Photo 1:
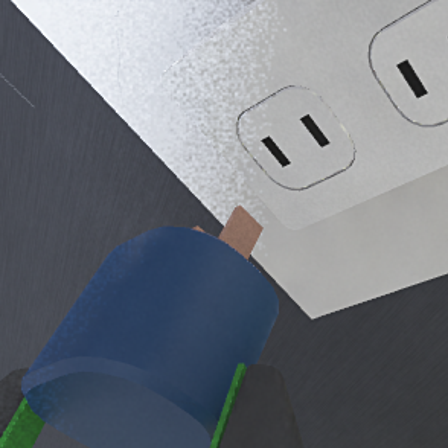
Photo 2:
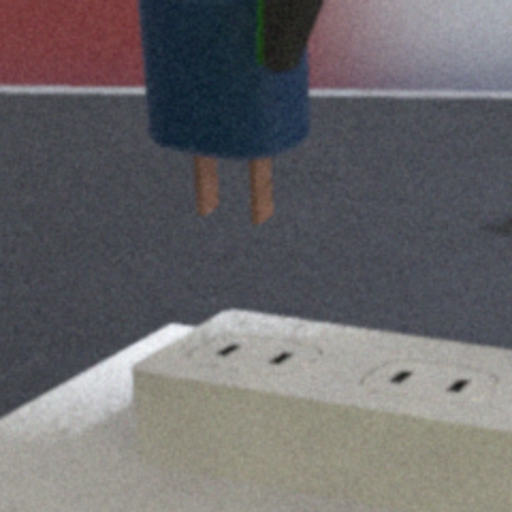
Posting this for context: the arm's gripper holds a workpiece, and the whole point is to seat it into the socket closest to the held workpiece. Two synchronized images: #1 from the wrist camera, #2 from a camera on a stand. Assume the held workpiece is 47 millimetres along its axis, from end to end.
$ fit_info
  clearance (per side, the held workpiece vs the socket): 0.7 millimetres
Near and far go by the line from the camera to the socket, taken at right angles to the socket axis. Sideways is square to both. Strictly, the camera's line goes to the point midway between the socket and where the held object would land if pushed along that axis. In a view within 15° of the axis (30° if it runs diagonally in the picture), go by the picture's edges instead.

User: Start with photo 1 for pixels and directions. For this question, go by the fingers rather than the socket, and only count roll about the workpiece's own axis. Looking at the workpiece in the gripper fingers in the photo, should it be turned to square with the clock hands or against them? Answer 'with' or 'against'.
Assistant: with
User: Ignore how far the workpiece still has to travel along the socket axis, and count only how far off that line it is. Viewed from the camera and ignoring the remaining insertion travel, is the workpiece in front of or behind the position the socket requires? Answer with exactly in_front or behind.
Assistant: behind
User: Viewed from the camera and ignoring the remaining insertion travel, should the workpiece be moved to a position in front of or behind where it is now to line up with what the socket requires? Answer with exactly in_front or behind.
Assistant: in_front
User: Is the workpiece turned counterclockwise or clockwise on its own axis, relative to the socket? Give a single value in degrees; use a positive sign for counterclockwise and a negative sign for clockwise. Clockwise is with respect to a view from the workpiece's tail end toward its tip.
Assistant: -1
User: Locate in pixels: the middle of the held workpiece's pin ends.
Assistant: (228, 226)
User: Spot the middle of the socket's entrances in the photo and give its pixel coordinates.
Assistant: (295, 141)
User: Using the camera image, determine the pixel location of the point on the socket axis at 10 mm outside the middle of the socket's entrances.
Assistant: (277, 165)
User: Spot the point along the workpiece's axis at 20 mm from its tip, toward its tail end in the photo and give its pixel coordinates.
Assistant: (188, 298)
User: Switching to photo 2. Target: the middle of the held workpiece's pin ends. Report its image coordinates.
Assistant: (235, 215)
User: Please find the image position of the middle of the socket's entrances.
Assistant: (254, 354)
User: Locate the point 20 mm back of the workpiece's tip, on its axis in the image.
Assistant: (229, 119)
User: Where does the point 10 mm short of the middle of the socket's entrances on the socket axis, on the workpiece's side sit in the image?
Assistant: (253, 309)
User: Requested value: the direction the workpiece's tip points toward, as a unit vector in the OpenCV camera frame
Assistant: [-0.01, 0.86, 0.51]
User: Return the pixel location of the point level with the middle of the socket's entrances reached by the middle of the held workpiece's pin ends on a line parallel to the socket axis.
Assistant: (240, 353)
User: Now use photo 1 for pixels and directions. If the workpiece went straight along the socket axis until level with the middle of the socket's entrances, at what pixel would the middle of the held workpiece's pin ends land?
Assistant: (287, 149)
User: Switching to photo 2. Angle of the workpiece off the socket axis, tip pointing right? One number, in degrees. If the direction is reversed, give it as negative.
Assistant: +1
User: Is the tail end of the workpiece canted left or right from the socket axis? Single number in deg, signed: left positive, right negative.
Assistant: +1
